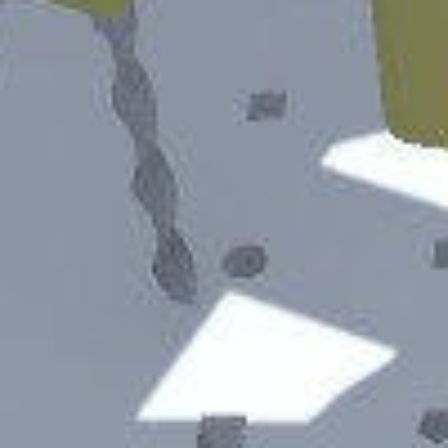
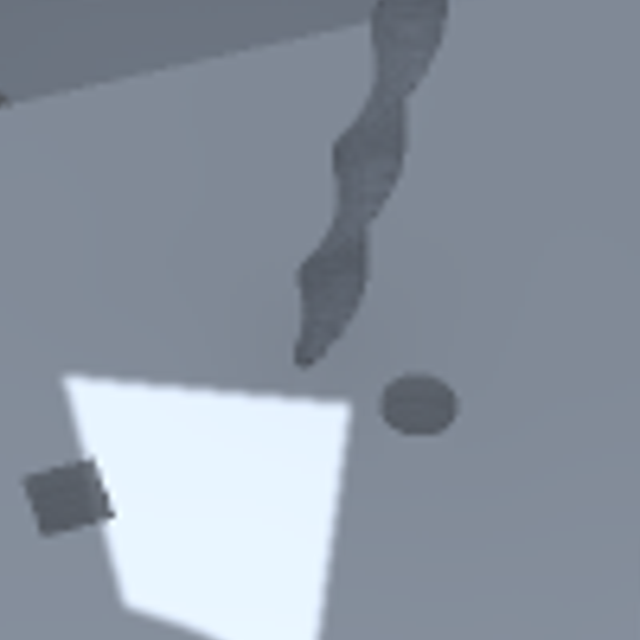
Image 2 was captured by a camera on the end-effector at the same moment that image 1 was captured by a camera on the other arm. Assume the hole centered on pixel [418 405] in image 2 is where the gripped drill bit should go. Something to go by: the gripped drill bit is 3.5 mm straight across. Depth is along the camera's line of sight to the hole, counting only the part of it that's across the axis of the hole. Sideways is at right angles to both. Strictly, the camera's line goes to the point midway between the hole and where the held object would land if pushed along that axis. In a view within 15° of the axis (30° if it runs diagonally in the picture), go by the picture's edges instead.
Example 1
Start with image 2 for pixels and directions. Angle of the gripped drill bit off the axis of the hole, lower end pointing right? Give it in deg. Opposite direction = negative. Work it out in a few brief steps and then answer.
Lower end at (311, 345)
20 mm back along its center line: (395, 63)
If it were straight, that would be at (319, 79)
The difference has a component of 74.7 px right
At about 21.58 px/mm, that's 74.7 / 21.58 = 3.5 mm
Its tail end leans asin(3.5 / 20) = 10° that way, so its lower end points left
=> -10
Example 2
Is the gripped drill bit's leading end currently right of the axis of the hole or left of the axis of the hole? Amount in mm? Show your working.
Lower end at (311, 345), hole at (418, 405)
Gap along the axis ≈ 0.4 mm
Pushed straight in, it lands at (311, 350)
Its miss has a component of 109.5 px left
Scale that way ≈ 19.6 px/mm
Offset = 109.5 / 19.6 = 5.6 mm
=> Left, 5.6 mm
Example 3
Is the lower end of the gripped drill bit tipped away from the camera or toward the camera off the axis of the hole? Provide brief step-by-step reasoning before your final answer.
If it were straight, the gripped drill bit would be seen about 38° from end-on
It's seen about 43° from end-on
Its tail end leans 43 - 38 = 5° away from the camera, so its lower end points toward the camera
=> Toward
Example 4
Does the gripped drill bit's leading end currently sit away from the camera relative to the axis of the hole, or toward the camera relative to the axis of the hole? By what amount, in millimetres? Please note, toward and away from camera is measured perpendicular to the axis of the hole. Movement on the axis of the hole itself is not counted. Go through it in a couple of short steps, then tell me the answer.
Image 2: lower end at (311, 345), hole at (418, 405)
Image 1: lower end at (180, 296), hole at (245, 261)
Let g be the gap along the axis, d the offset away from image 2's camera, and s the offset to the right in image 2
s ≈ -5.6 mm
In image 2 it looks 2.6 mm out along the axis: 0.6 g + 0.8 d + 0.03 s = 2.6
In image 1 it looks -6.0 mm across the axis (right is positive): -0.77 d + 0.63 s = -6.0
Solving: g = 0.3 mm, d = 3.2 mm
=> Away, 3.2 mm
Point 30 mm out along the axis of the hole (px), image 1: (175, 10)
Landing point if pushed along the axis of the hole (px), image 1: (181, 299)
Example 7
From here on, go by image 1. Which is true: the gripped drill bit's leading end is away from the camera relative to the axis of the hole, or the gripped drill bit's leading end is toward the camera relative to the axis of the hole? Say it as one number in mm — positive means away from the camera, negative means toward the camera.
-2.2
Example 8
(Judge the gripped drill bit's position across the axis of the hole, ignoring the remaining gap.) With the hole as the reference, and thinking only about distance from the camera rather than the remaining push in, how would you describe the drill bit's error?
Closer to the camera than the target
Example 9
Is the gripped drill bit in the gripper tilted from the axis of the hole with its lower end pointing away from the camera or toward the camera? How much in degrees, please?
Toward, 11 degrees
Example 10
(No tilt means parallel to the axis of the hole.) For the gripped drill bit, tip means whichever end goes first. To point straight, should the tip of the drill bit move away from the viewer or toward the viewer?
away
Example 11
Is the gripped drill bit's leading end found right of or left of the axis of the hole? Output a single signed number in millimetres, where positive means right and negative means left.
-6.0
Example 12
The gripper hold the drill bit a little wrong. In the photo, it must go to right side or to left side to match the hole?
Right side
